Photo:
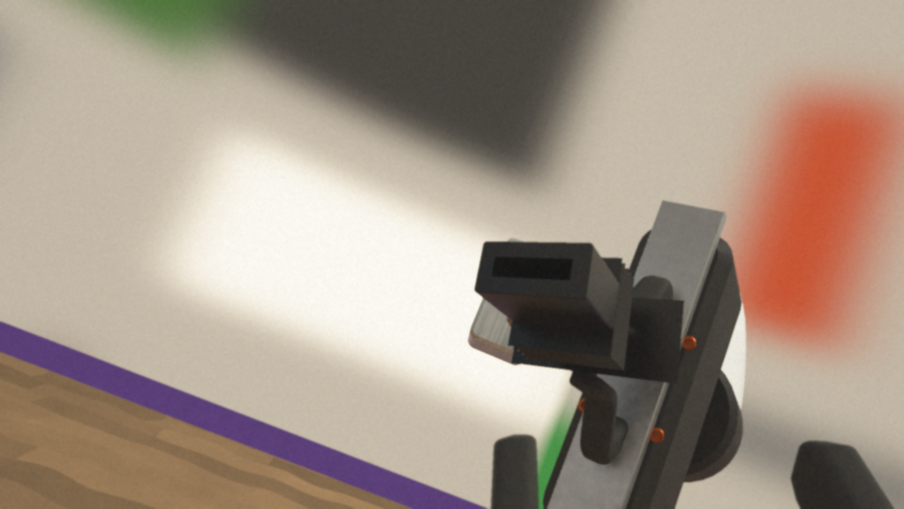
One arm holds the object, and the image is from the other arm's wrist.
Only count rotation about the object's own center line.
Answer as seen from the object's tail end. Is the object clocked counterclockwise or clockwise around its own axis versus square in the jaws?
clockwise
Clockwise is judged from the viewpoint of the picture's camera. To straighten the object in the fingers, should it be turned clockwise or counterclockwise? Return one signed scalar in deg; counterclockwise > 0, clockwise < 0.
-13
